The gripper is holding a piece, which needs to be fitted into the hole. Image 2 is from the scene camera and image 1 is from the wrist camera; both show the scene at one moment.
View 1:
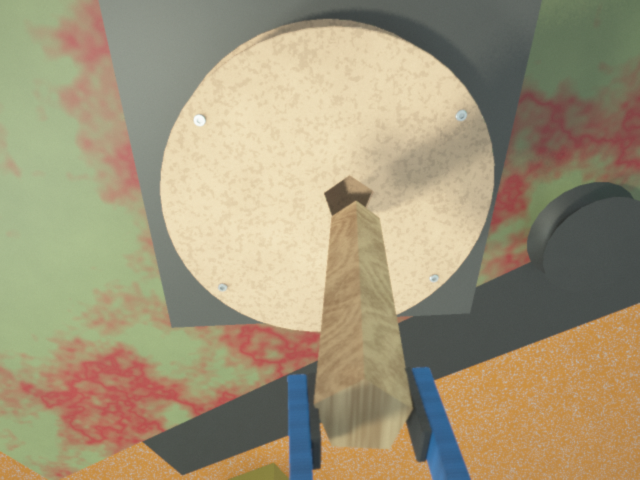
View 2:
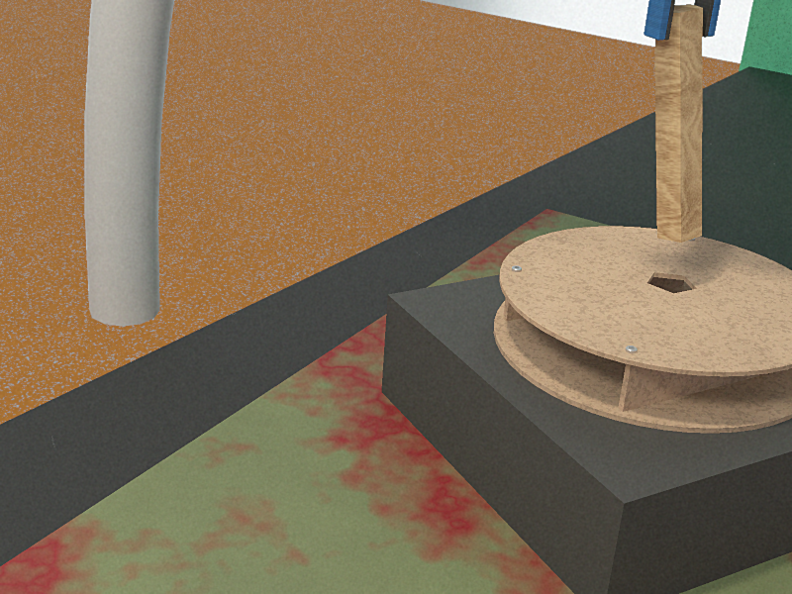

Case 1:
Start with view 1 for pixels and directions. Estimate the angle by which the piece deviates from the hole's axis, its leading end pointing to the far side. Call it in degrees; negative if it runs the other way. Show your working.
Leading end at [355, 224]
50 mm back along its center line: [357, 285]
If it were straight, that would be at [377, 300]
The difference has a component of 17.9 px to the near side
At about 2.46 px/mm, that's 17.9 / 2.46 = 7.3 mm
Its back end leans asin(7.3 / 50) = 8° that way, so its leading end points to the far side
Final answer: 8
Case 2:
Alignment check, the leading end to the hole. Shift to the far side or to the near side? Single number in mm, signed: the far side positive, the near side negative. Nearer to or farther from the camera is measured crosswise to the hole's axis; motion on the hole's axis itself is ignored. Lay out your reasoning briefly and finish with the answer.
View 1: leading end at [355, 224], hole at [348, 199]
View 2: leading end at [678, 234], hole at [671, 282]
Let g be the gap along the axis, d the offset away from view 1's camera, and s the offset to the right in view 1
s ≈ -0.3 mm
In view 1 it looks 10.6 mm out along the axis: 0.46 g + 0.89 d = 10.6
In view 2 it looks 22.7 mm out along the axis: 0.92 g - 0.18 d + 0.35 s = 22.7
Solving: g = 24.6 mm, d = -0.8 mm
Final answer: 0.8
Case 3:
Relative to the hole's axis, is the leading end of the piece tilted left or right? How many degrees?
5° right
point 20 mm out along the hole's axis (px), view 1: [354, 220]
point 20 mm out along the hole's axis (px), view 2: [678, 243]
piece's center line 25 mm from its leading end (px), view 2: [678, 183]
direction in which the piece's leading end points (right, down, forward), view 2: [0.11, 0.91, 0.40]
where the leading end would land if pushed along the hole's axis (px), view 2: [669, 282]
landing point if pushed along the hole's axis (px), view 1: [347, 198]
